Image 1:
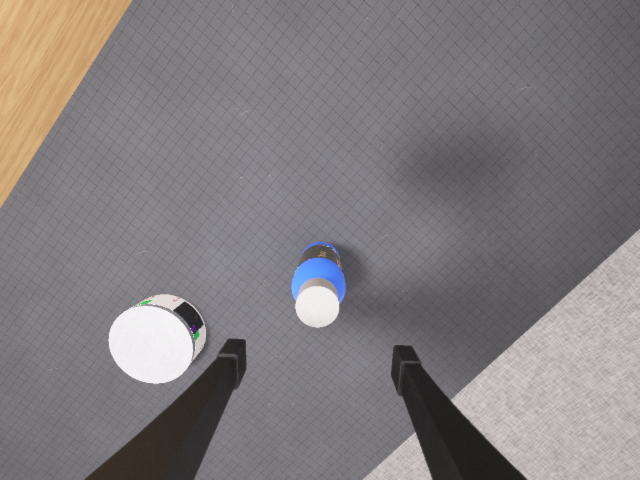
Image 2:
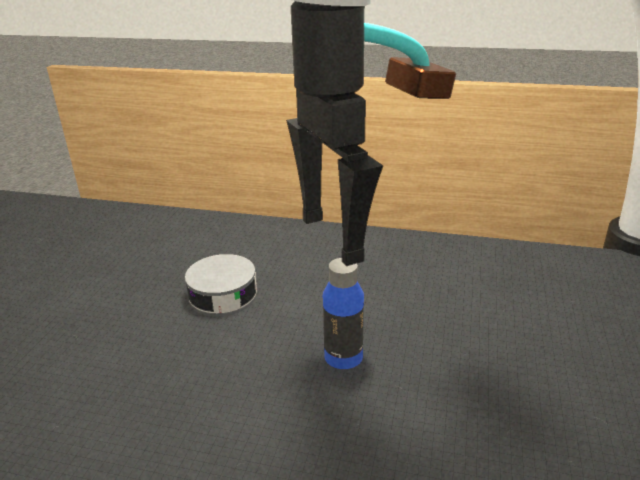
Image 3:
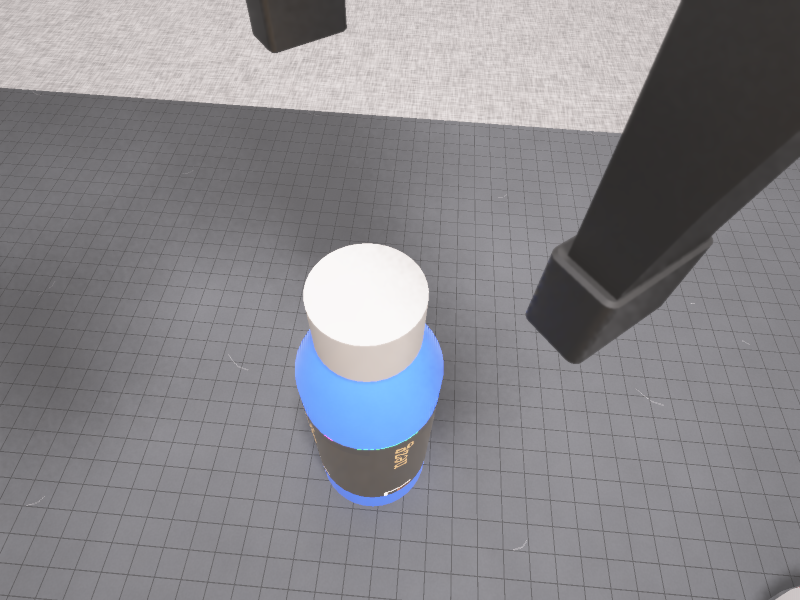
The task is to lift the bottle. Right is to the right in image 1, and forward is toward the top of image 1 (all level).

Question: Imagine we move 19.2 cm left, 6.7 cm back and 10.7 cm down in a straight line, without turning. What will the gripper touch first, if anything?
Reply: Nothing
